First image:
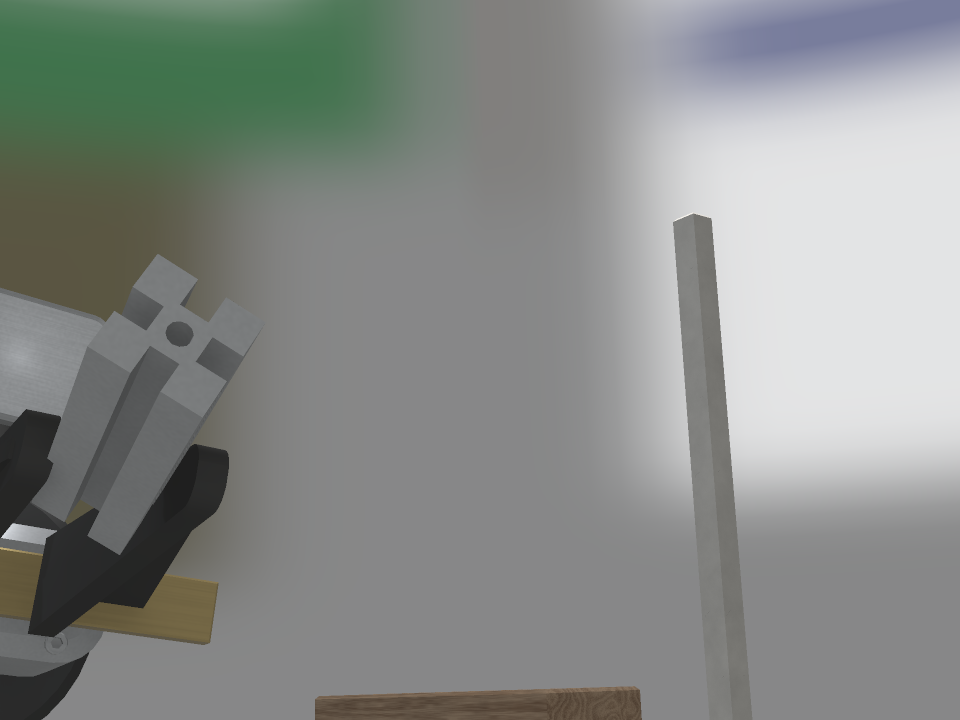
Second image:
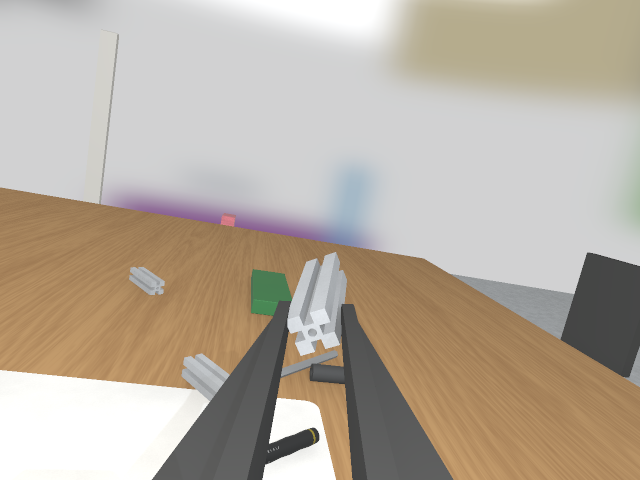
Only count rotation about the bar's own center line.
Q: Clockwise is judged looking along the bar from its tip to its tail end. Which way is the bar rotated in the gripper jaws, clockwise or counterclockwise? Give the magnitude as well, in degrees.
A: clockwise, 24°

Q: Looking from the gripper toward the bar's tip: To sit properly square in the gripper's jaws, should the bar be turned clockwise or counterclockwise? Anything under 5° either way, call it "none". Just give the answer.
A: clockwise

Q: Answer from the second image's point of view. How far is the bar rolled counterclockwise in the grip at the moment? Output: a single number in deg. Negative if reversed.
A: 24

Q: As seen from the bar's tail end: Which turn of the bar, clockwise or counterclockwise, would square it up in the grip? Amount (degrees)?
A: clockwise, 24°
